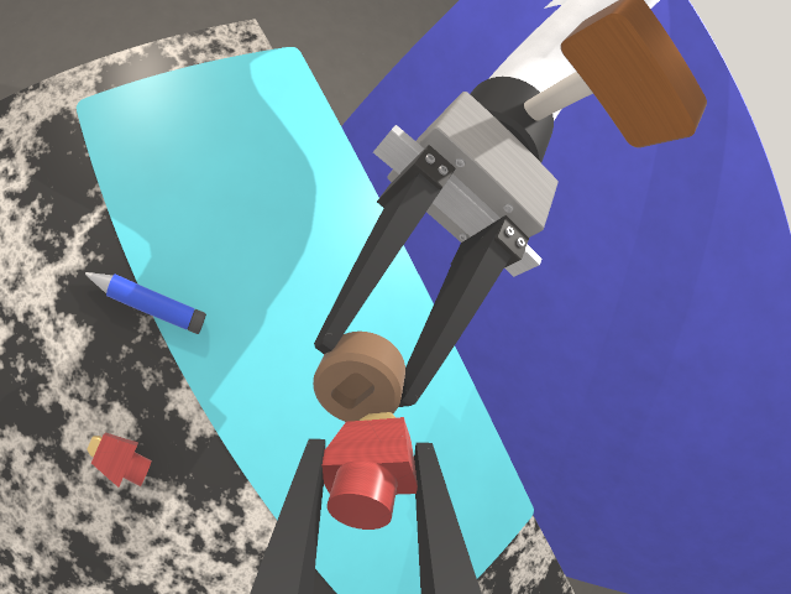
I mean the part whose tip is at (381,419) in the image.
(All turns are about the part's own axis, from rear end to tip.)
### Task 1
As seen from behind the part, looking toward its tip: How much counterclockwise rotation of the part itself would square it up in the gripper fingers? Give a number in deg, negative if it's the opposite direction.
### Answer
-17
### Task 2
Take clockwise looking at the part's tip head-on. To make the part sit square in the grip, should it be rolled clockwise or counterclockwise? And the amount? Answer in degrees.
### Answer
Counterclockwise, 17°
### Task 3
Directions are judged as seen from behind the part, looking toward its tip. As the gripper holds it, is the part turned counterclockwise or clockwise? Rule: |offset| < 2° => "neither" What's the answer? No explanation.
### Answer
Counterclockwise
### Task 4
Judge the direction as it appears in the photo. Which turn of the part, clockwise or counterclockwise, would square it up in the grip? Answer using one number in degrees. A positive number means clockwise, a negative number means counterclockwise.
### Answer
17
